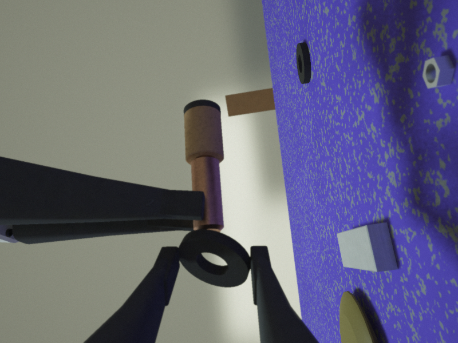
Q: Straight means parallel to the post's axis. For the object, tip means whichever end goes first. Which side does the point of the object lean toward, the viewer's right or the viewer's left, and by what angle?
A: The viewer's right, 23°

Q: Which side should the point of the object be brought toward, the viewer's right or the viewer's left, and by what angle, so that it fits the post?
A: The viewer's left, 23°

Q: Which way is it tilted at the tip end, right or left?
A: right

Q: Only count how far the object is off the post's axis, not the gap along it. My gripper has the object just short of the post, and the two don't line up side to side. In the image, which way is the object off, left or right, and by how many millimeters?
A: Right, 3 mm

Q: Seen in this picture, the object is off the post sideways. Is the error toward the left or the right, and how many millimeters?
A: Toward the right, 3 mm

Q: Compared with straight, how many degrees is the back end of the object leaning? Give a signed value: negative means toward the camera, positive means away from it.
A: -28°

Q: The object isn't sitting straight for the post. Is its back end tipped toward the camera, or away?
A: Toward

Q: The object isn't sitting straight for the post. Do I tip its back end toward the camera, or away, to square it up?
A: Away
